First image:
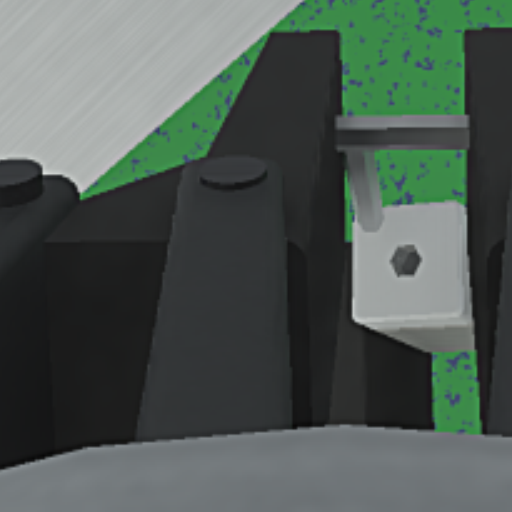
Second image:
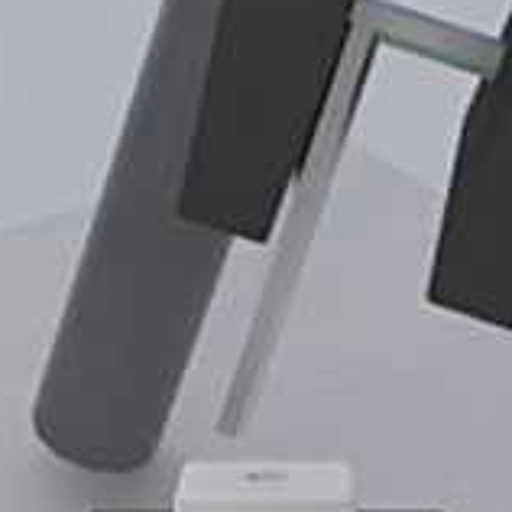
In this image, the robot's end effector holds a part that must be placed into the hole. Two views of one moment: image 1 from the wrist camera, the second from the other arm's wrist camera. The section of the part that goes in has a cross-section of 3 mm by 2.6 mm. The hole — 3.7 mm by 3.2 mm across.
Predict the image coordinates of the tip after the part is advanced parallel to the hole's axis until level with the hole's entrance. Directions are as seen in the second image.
[224, 465]
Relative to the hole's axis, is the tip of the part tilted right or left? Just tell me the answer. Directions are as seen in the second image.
left
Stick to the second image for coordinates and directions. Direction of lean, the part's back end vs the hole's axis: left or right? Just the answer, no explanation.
right
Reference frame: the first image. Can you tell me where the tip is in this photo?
[370, 219]
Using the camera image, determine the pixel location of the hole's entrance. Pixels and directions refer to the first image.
[405, 260]
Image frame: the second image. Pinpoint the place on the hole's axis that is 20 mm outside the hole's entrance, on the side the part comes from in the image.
[266, 195]
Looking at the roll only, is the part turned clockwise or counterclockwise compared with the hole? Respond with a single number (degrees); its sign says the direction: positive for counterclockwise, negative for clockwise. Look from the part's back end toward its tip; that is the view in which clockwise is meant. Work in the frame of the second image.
1
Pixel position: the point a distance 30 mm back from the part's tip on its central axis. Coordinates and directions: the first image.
[355, 140]
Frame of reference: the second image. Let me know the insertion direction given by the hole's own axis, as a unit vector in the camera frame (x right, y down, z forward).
[0.00, 1.00, 0.06]
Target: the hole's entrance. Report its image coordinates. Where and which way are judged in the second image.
[266, 476]
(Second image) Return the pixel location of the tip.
[224, 433]
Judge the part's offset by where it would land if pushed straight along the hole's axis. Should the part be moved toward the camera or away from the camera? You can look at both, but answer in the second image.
toward the camera
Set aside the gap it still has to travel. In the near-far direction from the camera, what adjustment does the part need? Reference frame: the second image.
Move it nearer the camera.
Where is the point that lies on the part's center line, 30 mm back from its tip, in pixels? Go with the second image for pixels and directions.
[357, 43]
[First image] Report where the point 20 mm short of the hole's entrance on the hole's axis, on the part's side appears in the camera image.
[333, 219]
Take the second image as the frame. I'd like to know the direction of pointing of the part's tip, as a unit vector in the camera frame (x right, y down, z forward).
[-0.32, 0.95, 0.06]
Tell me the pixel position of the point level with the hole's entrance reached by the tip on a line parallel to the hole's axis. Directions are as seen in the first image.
[378, 224]
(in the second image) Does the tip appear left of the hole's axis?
yes
